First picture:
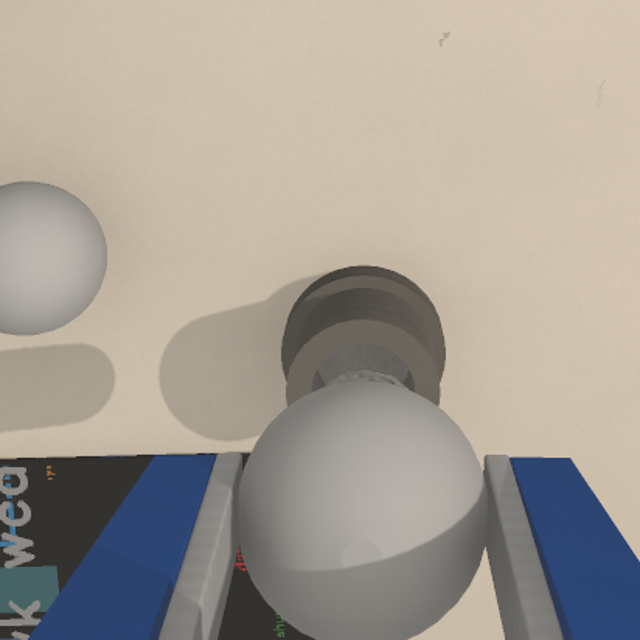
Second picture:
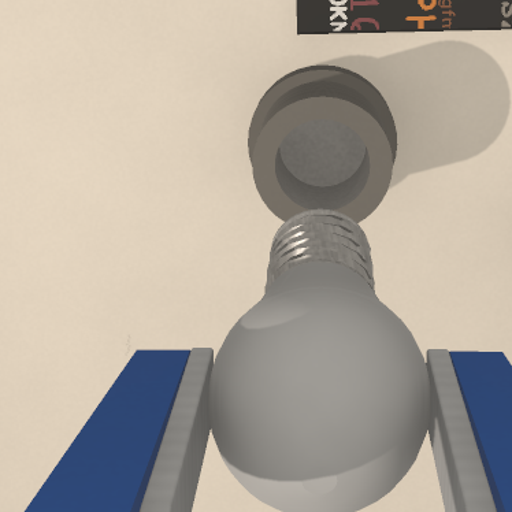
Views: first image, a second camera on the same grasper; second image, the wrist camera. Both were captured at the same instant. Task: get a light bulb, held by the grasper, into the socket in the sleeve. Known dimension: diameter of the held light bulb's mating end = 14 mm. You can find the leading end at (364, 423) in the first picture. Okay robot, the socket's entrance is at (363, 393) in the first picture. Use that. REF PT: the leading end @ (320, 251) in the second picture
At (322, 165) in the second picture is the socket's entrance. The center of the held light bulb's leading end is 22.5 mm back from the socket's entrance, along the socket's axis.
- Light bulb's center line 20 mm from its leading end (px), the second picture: (319, 342)
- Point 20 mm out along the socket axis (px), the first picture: (362, 458)
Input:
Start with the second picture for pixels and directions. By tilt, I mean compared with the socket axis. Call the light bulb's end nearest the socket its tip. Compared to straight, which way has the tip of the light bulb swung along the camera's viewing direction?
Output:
Toward the camera
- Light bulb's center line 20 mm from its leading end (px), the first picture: (363, 477)
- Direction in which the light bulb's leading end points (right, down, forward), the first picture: [-0.01, -0.02, 1.00]
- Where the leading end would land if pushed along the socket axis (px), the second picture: (320, 201)
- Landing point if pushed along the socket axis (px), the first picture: (364, 355)
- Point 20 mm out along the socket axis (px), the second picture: (322, 203)
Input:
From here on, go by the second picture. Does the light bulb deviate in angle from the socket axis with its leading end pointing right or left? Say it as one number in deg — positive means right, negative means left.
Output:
0
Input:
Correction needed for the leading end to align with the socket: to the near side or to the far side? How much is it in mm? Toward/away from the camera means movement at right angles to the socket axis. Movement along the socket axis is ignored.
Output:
5.9 mm to the near side
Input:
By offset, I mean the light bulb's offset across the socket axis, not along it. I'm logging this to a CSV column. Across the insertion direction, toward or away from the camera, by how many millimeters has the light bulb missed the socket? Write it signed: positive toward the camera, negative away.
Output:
-5.9
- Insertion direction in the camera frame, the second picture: [-0.01, -0.20, 0.98]
